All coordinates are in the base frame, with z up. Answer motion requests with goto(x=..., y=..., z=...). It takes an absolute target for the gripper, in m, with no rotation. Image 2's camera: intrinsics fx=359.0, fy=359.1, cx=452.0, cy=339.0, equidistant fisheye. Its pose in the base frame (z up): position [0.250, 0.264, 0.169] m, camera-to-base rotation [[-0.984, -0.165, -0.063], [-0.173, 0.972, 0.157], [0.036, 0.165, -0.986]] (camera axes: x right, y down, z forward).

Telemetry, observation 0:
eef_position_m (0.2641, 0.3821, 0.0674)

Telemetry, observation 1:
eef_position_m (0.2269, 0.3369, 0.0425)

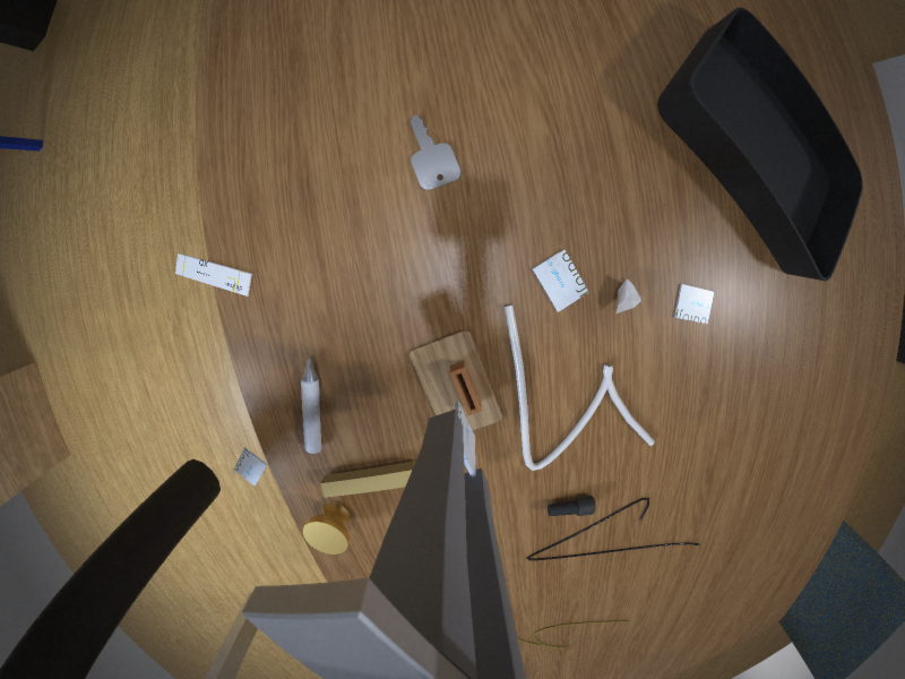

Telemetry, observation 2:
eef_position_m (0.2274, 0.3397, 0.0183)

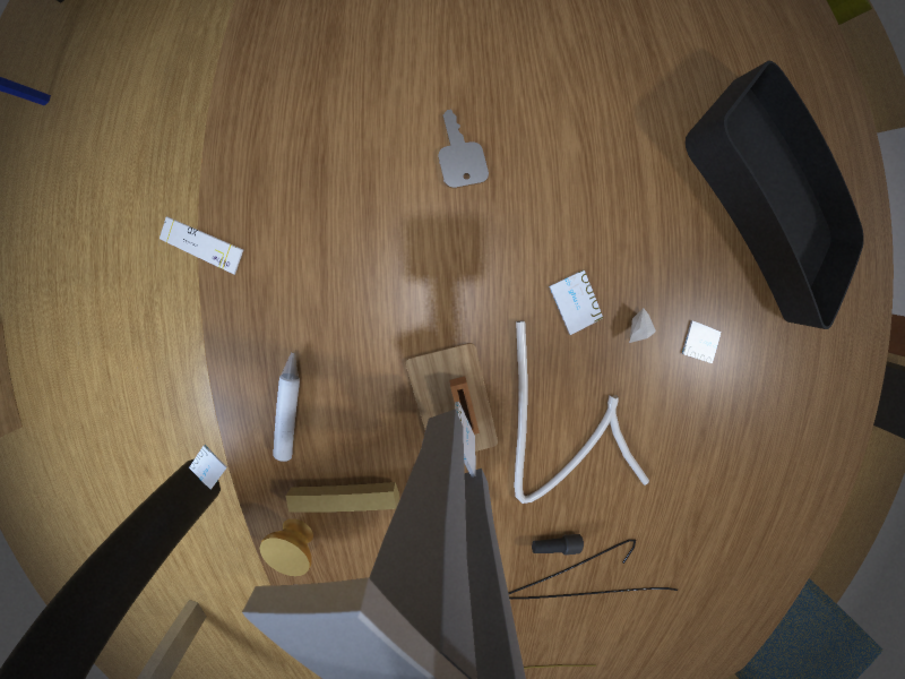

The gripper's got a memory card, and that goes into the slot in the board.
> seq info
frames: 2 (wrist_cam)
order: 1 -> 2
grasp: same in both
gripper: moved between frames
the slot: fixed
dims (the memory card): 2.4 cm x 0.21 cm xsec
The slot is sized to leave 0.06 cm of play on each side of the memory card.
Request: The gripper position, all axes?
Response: (0.2274, 0.3397, 0.0183)

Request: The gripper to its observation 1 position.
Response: goto(x=0.2269, y=0.3369, z=0.0425)

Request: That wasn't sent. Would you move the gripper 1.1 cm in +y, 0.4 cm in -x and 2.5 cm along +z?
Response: goto(x=0.2234, y=0.3507, z=0.0433)
